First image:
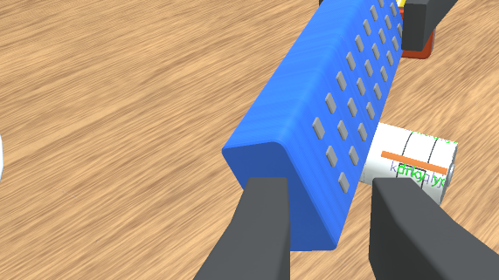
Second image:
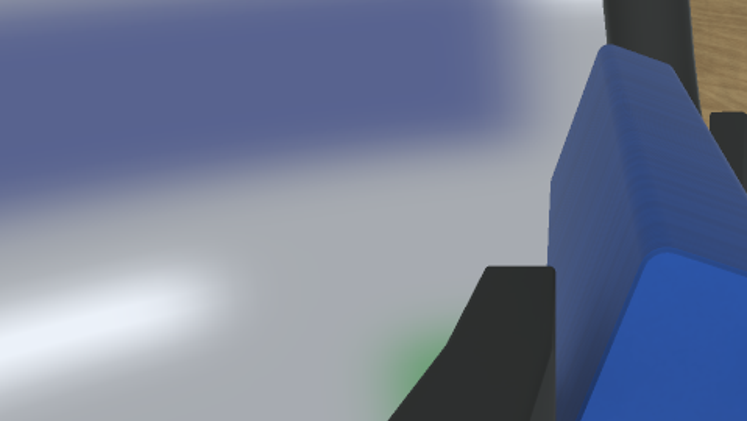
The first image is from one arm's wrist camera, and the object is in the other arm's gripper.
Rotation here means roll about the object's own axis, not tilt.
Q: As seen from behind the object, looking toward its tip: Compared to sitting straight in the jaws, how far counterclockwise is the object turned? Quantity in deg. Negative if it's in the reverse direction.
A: -19
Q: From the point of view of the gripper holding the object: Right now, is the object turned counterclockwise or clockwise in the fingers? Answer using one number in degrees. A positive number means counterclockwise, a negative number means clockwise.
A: -19
